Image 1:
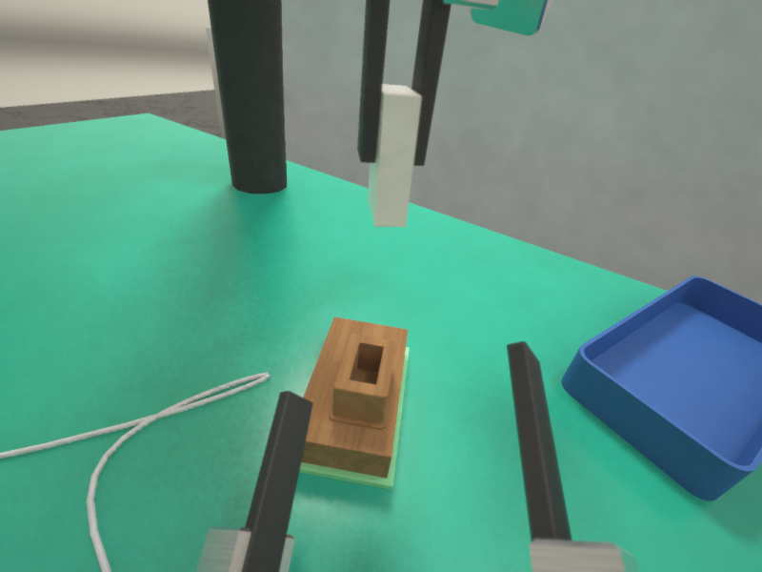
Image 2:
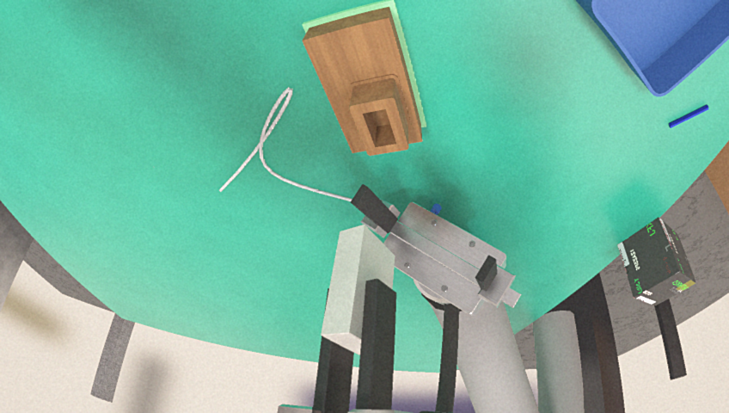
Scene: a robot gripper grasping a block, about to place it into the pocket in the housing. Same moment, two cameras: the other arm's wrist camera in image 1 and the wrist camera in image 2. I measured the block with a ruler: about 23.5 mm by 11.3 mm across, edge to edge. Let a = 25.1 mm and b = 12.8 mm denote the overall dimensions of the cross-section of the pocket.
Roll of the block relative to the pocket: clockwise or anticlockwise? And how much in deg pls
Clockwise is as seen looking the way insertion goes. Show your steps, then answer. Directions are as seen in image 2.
Across its tip, its midline runs from (356, 246) to (380, 240)
Matched to the pocket, that would run from (355, 244) to (382, 242)
So it's rolled about 16° anticlockwise
Answer: 16° anticlockwise

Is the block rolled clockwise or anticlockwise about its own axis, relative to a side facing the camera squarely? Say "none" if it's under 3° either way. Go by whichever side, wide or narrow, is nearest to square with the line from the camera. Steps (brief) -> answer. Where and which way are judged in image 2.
Across its tip, its midline runs from (356, 246) to (380, 240)
Square to the camera, that would run from (354, 241) to (382, 245)
So it's rolled about 36° anticlockwise
Answer: Anticlockwise

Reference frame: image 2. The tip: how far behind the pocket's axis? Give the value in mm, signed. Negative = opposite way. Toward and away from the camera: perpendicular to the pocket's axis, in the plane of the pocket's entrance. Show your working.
Image 2: tip at (368, 243), pocket at (380, 129)
Image 1: tip at (385, 213), pocket at (367, 362)
Let g be the gap along the axis, d the offset away from image 2's camera, and s the offset to the right in image 2
s ≈ -1.5 mm
In image 2 it looks 45.0 mm out along the axis: 0.63 g + 0.78 d = 45.0
In image 1 it looks 55.6 mm out along the axis: 0.68 g - 0.67 d - 0.29 s = 55.6
Solving: g = 76.8 mm, d = -4.4 mm
Answer: -4.4

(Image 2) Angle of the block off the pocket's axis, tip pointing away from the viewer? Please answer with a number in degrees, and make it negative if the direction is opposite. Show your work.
If it were straight, the block would be seen about 58° from end-on
It's seen about 57° from end-on
Its back end leans 58 - 57 = 1° toward the viewer, so its tip points away from the viewer
Answer: 1

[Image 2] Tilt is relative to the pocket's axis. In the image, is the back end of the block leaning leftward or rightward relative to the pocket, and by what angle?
Leftward, 2°

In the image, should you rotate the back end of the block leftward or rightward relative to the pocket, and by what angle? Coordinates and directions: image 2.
Rightward, 2°

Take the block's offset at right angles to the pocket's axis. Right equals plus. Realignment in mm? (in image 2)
1.5 mm

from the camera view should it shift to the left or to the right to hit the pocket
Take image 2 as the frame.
to the right

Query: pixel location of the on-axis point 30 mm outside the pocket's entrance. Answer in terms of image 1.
(372, 315)

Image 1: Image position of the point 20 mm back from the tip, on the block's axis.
(390, 160)

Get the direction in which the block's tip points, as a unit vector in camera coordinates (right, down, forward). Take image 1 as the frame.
[-0.09, 0.83, 0.56]

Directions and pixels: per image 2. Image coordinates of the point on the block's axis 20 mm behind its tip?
(362, 288)

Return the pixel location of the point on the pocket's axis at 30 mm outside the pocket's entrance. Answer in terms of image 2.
(377, 167)

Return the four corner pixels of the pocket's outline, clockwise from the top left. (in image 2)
(362, 113), (385, 109), (396, 143), (375, 147)

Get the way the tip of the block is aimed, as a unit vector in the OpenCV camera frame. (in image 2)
[0.12, -0.77, 0.63]

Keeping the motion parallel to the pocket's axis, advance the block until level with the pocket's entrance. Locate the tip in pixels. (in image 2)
(377, 122)

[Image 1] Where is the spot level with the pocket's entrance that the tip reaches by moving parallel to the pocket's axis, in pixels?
(369, 355)

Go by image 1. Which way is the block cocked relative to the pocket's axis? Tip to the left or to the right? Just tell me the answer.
Right

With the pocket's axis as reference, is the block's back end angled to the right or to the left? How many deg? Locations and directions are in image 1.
2° left
